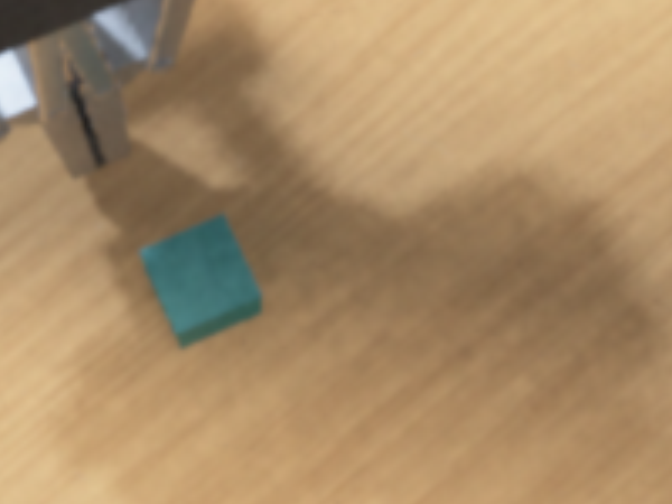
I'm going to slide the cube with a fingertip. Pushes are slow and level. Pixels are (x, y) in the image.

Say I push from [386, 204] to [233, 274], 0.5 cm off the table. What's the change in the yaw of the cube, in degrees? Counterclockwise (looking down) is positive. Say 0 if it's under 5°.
0
